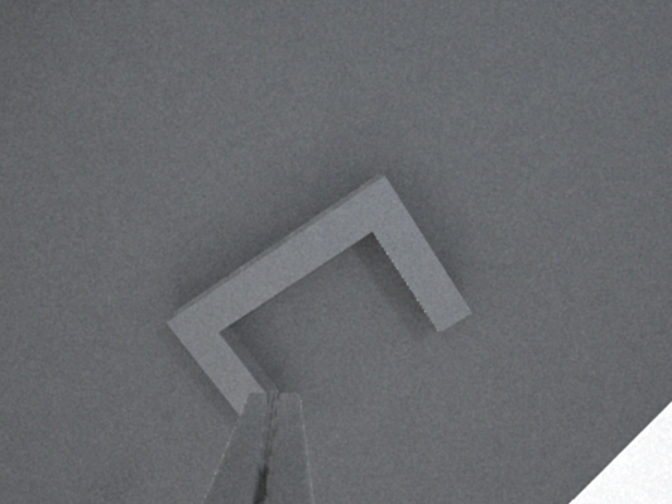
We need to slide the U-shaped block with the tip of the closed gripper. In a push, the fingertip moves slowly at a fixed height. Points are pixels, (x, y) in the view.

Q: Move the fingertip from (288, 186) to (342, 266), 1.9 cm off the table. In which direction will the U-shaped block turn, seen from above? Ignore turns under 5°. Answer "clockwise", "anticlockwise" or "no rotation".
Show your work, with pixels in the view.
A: In the view, it goes mostly down.
The center of mass is at (305, 294).
The push's line passes right of the center of mass.
Pushing down, right of the center of mass, turns it clockwise.
Answer: clockwise
